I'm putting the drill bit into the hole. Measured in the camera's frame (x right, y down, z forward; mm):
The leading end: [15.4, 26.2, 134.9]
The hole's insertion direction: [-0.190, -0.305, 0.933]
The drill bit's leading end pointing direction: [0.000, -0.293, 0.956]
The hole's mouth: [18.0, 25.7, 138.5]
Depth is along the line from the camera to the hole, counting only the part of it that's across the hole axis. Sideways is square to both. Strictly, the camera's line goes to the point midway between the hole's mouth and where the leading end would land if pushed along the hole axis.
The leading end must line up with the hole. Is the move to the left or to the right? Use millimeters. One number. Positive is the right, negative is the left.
2

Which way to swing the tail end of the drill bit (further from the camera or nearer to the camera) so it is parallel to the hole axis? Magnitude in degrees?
6.5° further

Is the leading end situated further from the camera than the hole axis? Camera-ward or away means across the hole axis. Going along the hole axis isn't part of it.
No

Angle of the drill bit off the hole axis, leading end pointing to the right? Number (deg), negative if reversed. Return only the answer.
8.8
